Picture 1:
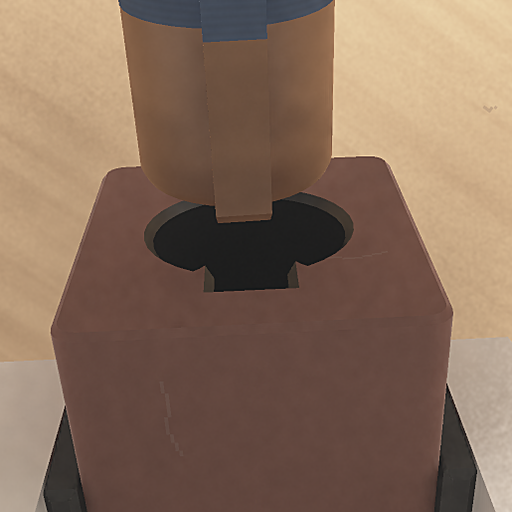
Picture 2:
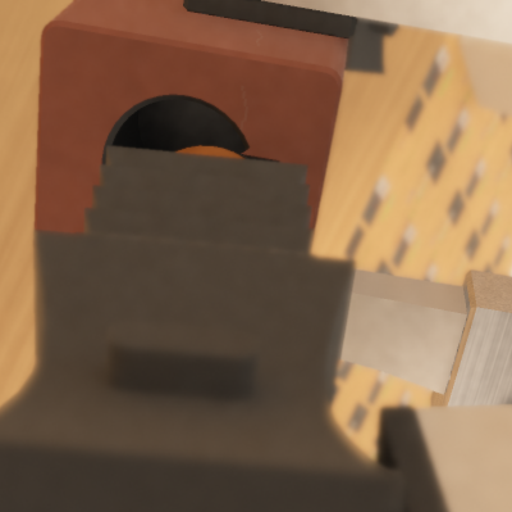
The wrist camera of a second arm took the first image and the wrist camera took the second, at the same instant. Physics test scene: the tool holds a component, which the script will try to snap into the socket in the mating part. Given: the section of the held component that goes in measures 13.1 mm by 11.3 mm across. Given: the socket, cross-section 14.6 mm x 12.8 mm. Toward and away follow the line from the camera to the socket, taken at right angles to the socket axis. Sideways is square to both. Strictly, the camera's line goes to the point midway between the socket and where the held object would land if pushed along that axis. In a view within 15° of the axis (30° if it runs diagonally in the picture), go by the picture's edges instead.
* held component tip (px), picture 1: (236, 162)
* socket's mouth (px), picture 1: (248, 227)
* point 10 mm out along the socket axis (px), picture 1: (240, 73)
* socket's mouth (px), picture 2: (178, 173)
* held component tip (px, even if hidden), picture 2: (205, 209)
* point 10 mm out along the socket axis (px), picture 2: (158, 215)
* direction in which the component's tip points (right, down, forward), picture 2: [0.03, -0.57, 0.82]
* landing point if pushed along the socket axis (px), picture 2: (214, 185)
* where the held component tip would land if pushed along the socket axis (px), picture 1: (241, 250)
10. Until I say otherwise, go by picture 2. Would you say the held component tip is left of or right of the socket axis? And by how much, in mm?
right, 3.4 mm
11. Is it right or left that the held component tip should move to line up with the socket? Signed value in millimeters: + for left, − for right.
3.4
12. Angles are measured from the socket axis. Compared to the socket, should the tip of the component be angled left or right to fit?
Right.
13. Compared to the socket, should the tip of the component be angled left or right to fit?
Right.
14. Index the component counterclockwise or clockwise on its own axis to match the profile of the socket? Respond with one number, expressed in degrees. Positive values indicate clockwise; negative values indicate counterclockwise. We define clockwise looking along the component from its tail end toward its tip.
2.7
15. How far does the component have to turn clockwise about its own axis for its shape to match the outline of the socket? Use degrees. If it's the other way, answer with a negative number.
2.7
